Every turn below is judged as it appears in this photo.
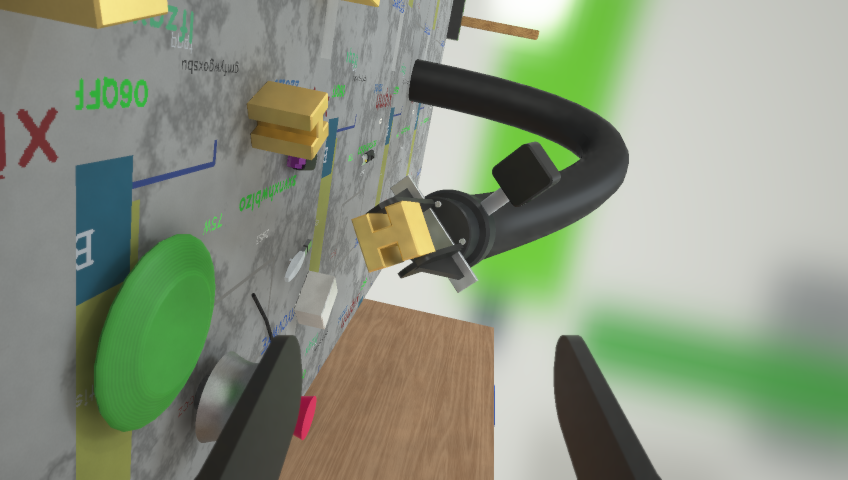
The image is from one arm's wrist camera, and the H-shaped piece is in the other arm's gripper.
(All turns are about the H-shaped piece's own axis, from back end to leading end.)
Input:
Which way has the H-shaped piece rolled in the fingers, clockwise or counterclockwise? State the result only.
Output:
Clockwise
